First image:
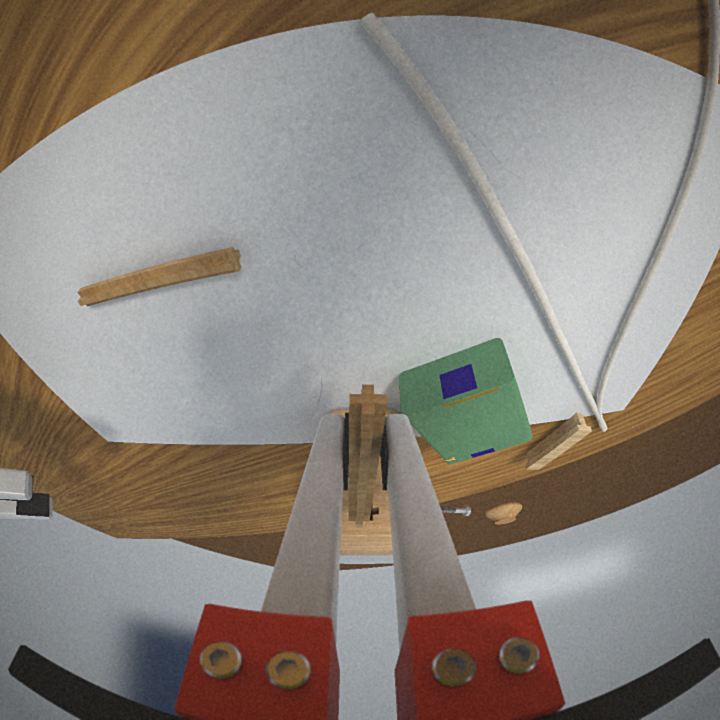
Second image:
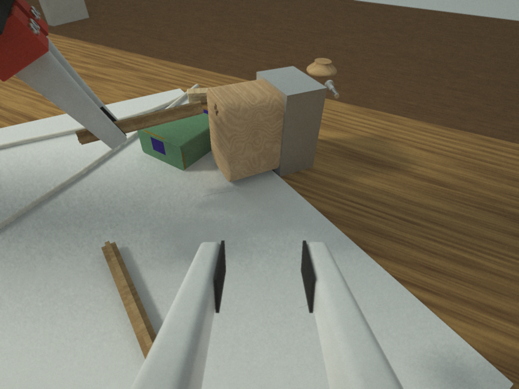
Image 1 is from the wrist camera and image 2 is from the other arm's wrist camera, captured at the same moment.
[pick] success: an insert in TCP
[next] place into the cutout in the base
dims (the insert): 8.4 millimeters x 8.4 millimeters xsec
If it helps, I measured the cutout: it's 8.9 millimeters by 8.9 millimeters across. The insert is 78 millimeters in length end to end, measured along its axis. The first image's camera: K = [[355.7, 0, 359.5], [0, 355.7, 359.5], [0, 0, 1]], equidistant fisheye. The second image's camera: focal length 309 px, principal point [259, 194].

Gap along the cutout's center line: 11.8 mm
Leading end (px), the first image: [358, 518]
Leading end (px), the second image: [201, 107]
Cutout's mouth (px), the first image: [369, 510]
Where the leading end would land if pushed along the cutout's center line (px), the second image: [217, 103]
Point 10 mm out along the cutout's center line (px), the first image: [369, 504]
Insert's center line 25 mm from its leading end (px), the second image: [165, 116]
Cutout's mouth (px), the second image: [216, 110]
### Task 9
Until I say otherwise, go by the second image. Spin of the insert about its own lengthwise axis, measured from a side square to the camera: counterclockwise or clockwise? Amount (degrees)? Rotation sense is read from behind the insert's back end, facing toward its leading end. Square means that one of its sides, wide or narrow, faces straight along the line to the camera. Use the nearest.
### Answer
Unclear from this view: somewhere between 39° clockwise and 3° clockwise. A closer look or another angle would help.
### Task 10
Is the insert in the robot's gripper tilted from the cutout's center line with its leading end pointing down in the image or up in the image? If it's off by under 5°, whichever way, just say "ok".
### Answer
ok
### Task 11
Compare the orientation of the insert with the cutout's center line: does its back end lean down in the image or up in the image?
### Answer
Down
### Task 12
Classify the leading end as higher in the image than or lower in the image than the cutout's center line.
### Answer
Higher
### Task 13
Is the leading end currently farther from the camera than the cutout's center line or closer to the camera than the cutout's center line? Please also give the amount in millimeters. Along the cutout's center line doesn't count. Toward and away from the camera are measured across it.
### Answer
7.0 mm closer
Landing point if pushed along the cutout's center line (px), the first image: [359, 525]
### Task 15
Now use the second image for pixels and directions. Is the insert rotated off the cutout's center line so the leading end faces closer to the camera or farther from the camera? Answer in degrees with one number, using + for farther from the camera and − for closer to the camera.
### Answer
-3
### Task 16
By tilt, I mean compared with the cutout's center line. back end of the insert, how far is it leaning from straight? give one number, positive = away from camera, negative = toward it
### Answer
+3°
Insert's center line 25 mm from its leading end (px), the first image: [360, 494]
